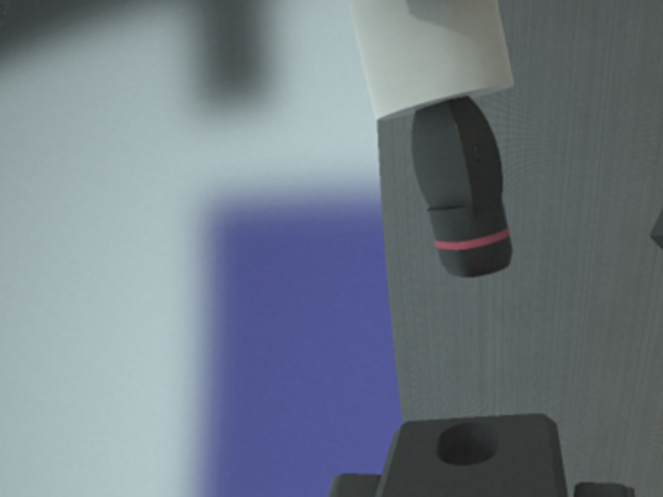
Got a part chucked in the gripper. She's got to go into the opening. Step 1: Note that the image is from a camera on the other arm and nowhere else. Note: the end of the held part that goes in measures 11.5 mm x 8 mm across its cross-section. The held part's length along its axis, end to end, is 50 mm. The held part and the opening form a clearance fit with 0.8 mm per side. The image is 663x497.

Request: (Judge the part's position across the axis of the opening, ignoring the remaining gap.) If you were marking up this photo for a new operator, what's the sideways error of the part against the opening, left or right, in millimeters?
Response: Right, 3.6 mm

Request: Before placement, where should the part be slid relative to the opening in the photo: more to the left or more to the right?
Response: It should be slid more to the left.

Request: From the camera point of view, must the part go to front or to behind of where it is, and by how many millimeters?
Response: To behind, 1.9 mm

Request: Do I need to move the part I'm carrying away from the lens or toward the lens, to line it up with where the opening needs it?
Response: I need to move it away from the lens.

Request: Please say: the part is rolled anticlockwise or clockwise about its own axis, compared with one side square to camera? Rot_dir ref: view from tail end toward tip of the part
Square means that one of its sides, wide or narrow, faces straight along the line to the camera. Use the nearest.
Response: anticlockwise

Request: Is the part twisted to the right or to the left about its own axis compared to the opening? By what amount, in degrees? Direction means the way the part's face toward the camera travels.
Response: right, 33°

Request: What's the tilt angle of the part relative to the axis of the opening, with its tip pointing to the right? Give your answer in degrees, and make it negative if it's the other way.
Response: 9

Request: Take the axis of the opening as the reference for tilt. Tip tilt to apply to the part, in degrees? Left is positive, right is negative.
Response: +9°

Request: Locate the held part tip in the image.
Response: [478, 268]

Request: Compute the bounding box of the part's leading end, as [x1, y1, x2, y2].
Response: [448, 259, 509, 277]

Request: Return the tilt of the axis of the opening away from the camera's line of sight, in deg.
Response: 60°

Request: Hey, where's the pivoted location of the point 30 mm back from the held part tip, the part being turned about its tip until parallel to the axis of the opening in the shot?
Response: [467, 42]

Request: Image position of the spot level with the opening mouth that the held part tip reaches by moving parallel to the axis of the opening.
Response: [492, 446]
